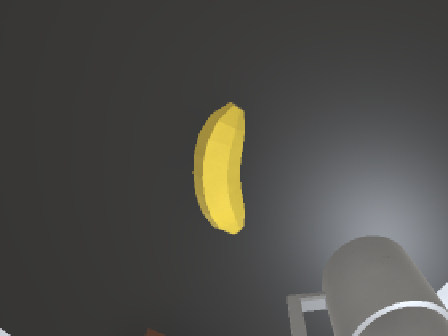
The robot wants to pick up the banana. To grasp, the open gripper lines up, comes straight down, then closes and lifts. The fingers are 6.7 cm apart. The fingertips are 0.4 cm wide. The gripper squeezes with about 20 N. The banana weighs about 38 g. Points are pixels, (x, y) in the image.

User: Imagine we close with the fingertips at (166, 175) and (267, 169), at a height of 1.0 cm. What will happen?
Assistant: It's held firmly, and lifts cleanly.
